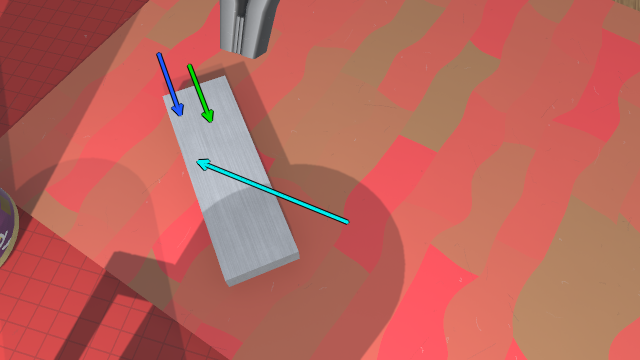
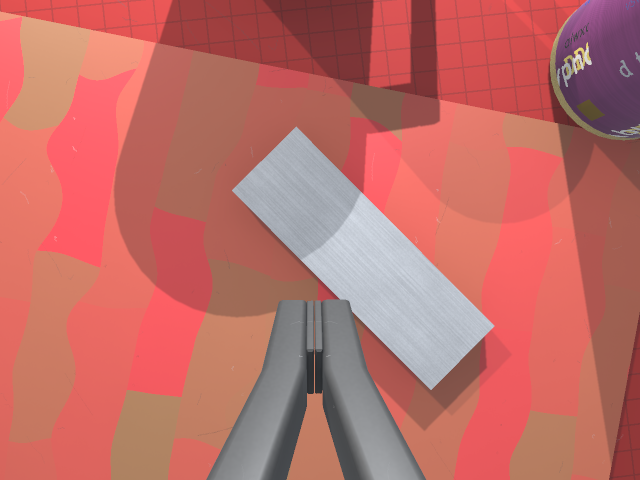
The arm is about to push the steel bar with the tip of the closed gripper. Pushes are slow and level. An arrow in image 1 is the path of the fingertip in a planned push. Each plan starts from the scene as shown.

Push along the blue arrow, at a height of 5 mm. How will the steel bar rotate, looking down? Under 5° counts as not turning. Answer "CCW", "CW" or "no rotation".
no rotation

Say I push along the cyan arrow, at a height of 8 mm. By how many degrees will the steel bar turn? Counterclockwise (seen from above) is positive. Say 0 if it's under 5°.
-18
